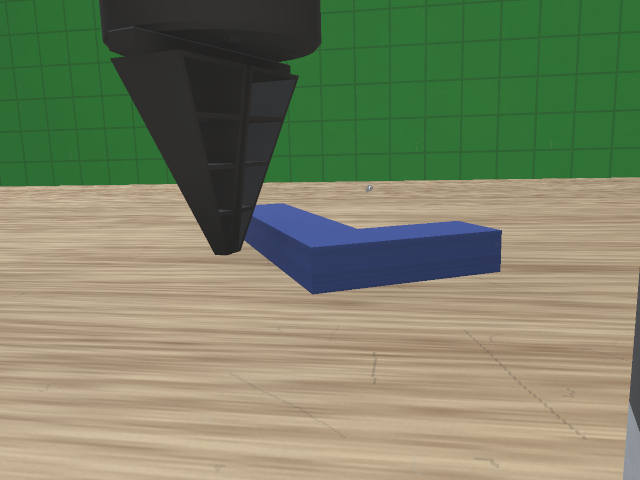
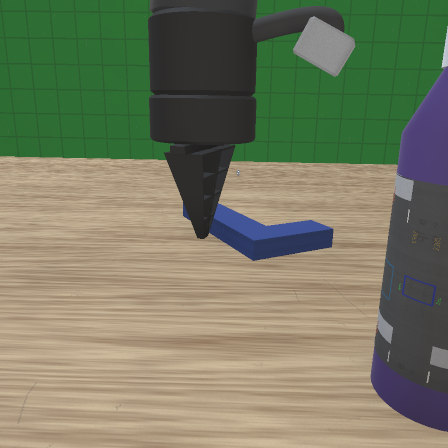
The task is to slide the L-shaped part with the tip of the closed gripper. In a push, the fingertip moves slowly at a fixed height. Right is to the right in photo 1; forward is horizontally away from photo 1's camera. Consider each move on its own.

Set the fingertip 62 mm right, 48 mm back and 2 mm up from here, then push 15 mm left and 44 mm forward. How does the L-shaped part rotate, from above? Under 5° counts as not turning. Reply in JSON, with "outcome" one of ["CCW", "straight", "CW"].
{"outcome": "straight"}

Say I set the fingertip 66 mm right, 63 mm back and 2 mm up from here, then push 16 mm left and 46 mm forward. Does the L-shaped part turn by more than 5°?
No.

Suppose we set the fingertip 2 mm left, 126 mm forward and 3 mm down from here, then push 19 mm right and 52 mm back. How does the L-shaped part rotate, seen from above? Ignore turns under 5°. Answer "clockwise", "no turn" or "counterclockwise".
no turn

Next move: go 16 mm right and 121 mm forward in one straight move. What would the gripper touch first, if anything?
The L-shaped part

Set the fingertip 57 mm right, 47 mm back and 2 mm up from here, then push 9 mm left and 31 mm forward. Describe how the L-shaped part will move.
It slides along with almost no turn.
